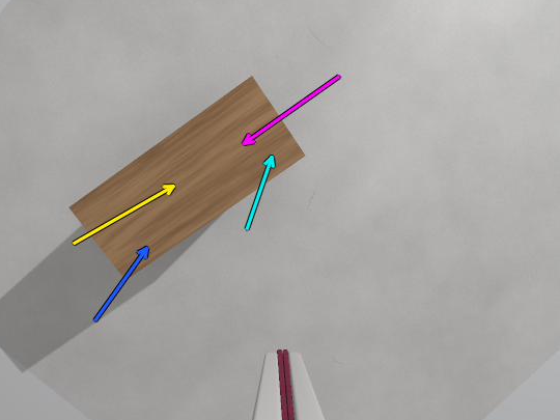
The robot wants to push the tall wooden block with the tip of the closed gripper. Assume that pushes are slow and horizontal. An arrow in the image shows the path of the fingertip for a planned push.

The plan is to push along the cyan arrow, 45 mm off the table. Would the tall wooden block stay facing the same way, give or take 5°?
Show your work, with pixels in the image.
The push goes from (247, 228) to (271, 157).
In the image, it goes mostly up.
The center of mass is at (197, 173).
The push's line passes right of the center of mass.
Pushing up, right of the center of mass, turns it counterclockwise.
Answer: No.
